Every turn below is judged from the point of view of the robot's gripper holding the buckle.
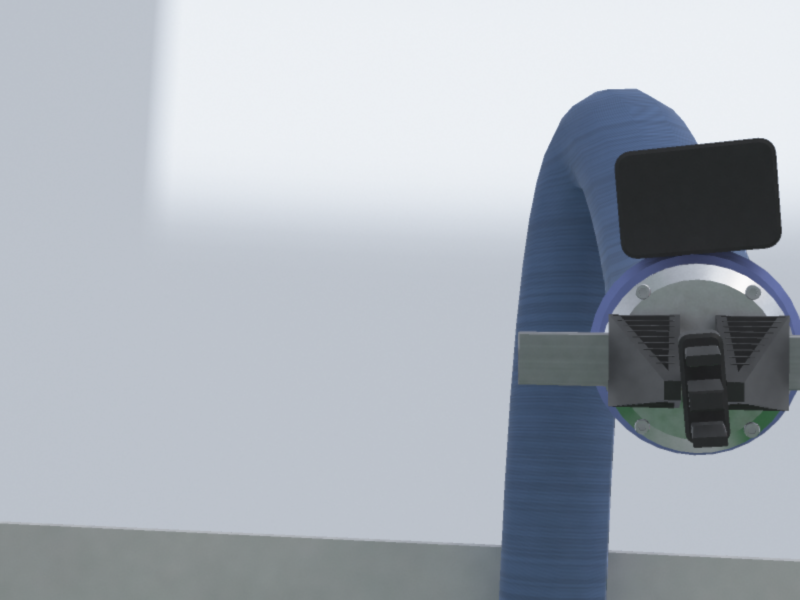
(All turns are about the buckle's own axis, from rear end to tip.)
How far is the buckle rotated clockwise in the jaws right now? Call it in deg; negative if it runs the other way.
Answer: 5
